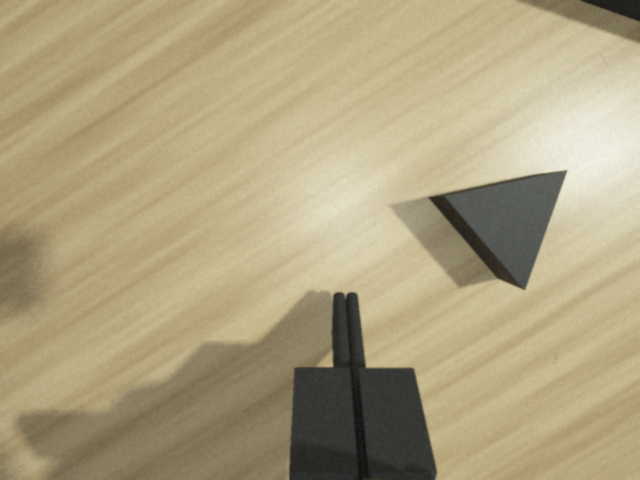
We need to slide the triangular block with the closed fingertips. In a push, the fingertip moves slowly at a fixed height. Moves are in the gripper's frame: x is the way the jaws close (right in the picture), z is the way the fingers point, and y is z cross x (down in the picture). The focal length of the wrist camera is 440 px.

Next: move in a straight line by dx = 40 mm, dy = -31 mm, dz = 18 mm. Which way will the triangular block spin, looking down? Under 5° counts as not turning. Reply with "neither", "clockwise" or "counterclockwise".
clockwise

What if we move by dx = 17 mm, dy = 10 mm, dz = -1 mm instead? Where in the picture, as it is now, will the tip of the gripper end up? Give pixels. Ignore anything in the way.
(392, 336)
